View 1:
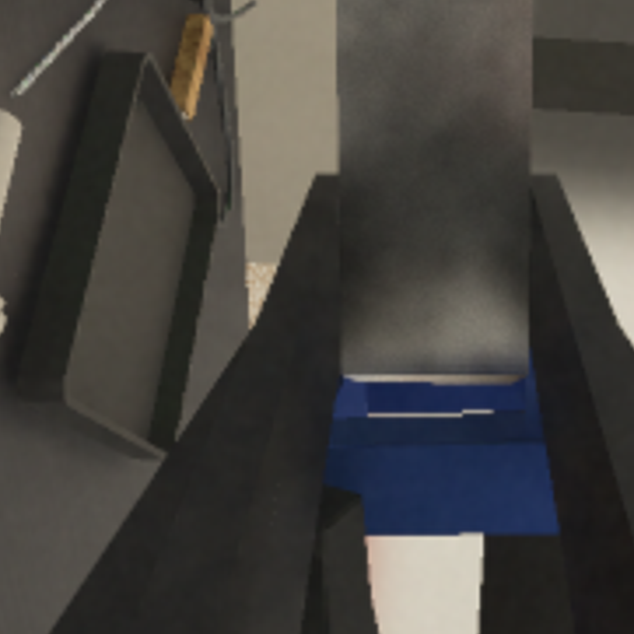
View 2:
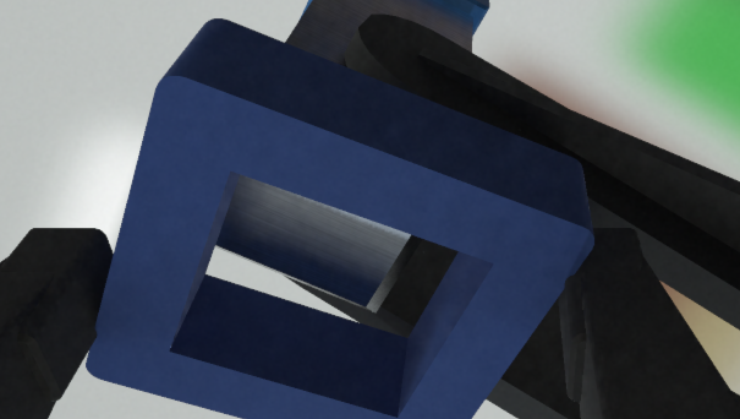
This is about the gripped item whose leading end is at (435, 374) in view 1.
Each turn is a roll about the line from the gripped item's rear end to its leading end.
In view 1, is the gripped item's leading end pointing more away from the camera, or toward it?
toward
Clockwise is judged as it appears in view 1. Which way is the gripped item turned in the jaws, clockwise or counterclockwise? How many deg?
25° counterclockwise
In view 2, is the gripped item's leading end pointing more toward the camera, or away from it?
away
